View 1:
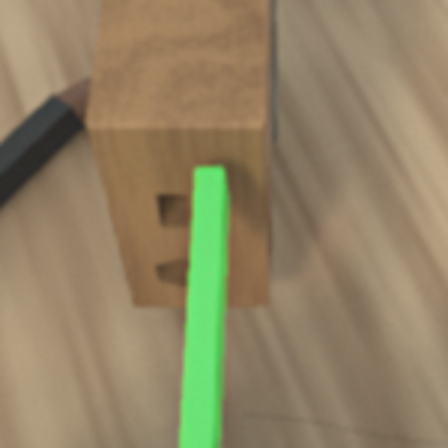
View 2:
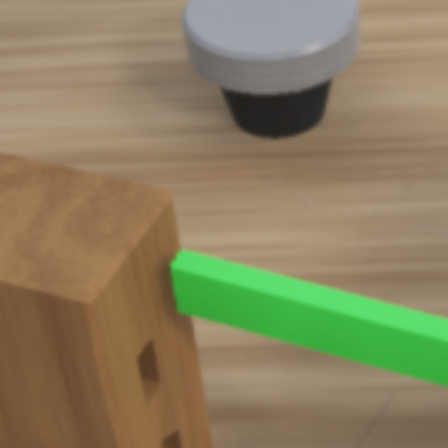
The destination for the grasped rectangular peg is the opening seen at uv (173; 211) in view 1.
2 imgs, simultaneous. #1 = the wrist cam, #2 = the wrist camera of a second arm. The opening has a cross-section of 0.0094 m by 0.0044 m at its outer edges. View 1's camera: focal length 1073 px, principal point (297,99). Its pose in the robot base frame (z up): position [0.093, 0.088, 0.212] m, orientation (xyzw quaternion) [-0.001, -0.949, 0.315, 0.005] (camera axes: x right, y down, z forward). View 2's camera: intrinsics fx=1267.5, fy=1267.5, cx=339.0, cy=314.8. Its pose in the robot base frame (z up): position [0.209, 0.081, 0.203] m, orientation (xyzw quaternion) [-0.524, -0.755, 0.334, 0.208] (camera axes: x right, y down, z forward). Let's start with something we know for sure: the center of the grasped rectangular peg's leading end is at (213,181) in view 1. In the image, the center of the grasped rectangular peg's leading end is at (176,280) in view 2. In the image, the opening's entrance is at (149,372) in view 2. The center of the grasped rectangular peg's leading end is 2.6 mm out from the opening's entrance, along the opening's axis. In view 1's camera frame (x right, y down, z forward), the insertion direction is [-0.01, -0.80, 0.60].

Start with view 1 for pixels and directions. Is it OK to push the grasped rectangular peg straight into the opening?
Not yet. Roll the grasped rectangular peg 2 deg clockwise, as seen from its rear end. Shift the grasped rectangular peg 5.1 mm left and 12.7 mm away from the camera. Then guide it straight in.

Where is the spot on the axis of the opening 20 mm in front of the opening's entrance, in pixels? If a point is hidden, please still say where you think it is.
(164,342)

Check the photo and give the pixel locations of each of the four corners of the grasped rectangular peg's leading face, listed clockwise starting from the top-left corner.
(199,166), (221,165), (226,195), (205,196)

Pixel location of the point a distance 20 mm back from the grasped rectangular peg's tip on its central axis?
(206,323)

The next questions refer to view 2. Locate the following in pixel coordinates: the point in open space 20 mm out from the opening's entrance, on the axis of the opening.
(284,408)

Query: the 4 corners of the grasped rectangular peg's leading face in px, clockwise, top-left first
(178,251), (184,294), (175,308), (168,265)

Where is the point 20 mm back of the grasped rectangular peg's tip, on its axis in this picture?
(317,318)

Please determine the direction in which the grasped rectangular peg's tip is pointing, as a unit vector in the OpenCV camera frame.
[-0.93, -0.25, 0.26]

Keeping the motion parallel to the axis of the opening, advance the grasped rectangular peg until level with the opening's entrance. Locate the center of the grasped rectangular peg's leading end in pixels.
(158,275)

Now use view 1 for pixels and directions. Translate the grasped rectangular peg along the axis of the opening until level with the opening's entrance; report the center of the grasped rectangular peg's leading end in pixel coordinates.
(213,164)
